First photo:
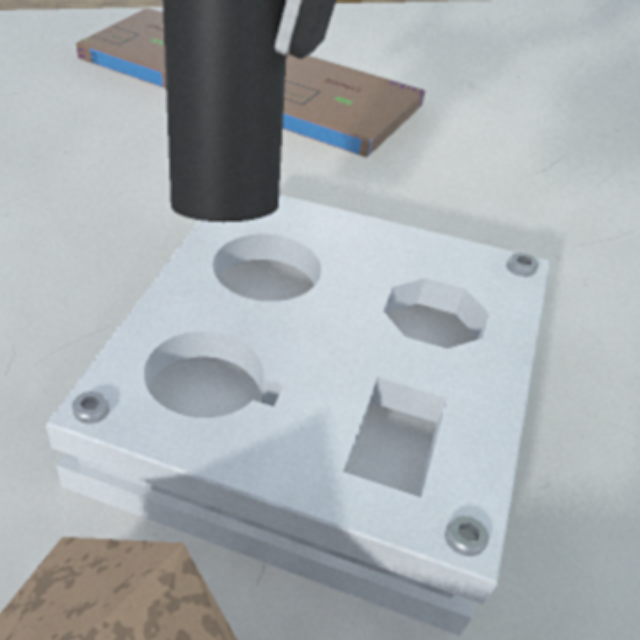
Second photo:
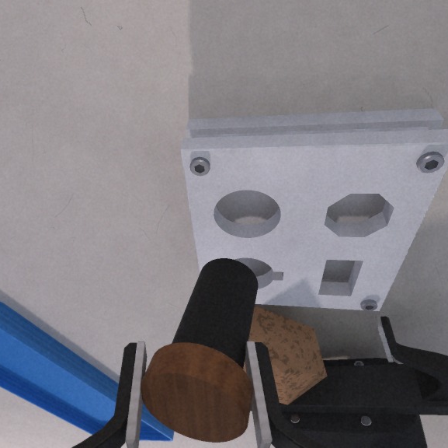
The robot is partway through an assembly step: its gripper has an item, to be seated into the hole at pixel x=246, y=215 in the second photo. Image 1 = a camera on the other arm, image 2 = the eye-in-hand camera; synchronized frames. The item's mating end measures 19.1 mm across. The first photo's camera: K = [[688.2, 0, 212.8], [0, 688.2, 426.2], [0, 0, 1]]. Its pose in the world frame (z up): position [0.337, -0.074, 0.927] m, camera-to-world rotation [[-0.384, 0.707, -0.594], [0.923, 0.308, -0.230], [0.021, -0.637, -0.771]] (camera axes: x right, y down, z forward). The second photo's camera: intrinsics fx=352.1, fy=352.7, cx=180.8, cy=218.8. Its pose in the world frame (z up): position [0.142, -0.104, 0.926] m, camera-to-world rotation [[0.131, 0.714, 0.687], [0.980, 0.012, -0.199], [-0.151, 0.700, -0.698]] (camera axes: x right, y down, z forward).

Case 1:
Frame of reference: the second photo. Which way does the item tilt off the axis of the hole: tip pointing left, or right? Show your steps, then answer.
Tip at (228,282)
30 mm back along its center line: (206,358)
If it were straight, that would be at (221,375)
The difference has a component of 15.8 px left
At about 3.88 px/mm, that's 15.8 / 3.88 = 4.1 mm
Its back end leans asin(4.1 / 30) = 8° that way, so its tip points right
Answer: Right
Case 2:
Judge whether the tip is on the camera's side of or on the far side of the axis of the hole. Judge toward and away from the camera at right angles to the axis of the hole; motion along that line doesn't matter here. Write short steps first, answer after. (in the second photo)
The second photo: tip at (228,282), hole at (246,215)
The first photo: tip at (224,204), hole at (266,266)
Let g be the gap along the axis, d the offset away from the second photo's camera, and s the offset to the right in the second photo
s ≈ -4.9 mm
In the second photo it looks 21.7 mm out along the axis: 0.69 g + 0.72 d + 0.02 s = 21.7
In the first photo it looks 9.8 mm out along the axis: 0.8 g - 0.57 d - 0.2 s = 9.8
Solving: g = 19.4 mm, d = 11.7 mm
Answer: Far side
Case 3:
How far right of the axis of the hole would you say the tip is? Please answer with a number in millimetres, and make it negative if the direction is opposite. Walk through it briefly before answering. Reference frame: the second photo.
Tip at (228,282), hole at (246,215)
Gap along the axis ≈ 19.4 mm
Pushed straight in, it lands at (231,237)
Its miss has a component of 14.1 px left
Scale that way ≈ 2.9 px/mm
Offset = 14.1 / 2.9 = 4.9 mm
Answer: -4.9
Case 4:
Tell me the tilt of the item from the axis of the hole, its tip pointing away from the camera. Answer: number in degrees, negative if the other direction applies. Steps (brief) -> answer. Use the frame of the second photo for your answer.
If it were straight, the item would be seen about 55° from end-on
It's seen about 42° from end-on
Its back end leans 55 - 42 = 13° towards the camera, so its tip points away from the camera
Answer: 13
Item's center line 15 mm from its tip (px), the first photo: (225,112)
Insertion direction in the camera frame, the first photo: [-0.02, 0.64, 0.77]
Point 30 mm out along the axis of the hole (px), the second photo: (244,290)
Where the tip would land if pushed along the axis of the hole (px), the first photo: (221,291)
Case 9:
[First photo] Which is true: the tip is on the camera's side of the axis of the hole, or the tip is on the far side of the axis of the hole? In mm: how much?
9.0 mm to the camera's side
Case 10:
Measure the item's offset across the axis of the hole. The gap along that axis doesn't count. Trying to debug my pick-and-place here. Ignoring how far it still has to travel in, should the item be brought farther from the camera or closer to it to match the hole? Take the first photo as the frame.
Farther
